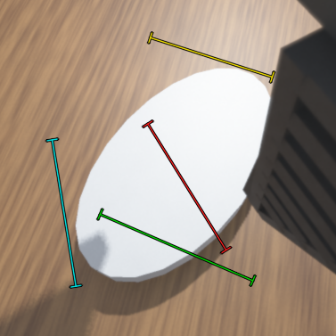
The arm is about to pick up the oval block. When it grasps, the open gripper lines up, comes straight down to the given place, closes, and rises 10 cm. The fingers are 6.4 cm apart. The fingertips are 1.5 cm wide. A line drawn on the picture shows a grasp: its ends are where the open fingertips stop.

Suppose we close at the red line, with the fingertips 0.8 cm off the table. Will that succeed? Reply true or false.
false
